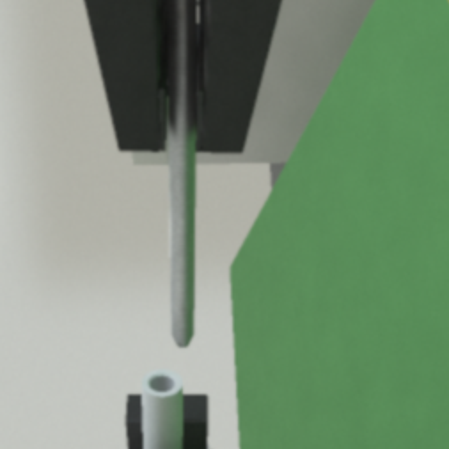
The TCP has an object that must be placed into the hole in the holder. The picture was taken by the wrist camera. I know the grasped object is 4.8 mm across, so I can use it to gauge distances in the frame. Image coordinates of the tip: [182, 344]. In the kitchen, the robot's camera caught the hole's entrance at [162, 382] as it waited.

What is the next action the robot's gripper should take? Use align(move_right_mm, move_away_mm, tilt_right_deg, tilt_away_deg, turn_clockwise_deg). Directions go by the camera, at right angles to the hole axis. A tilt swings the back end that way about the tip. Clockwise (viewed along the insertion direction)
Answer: align(-4.2, -3.9, 1, 0, 0)

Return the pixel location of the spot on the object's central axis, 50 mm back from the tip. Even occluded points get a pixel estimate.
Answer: [182, 103]

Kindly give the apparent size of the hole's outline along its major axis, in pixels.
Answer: 26 px

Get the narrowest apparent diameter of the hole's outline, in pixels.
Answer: 17 px

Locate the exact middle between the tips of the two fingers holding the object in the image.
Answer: [181, 104]

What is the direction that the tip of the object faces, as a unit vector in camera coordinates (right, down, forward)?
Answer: [0.00, 0.81, 0.59]

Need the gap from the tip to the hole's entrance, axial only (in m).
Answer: 0.0069 m

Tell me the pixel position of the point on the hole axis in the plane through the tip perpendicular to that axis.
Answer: [161, 356]

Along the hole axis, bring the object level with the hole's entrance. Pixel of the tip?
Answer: [182, 370]
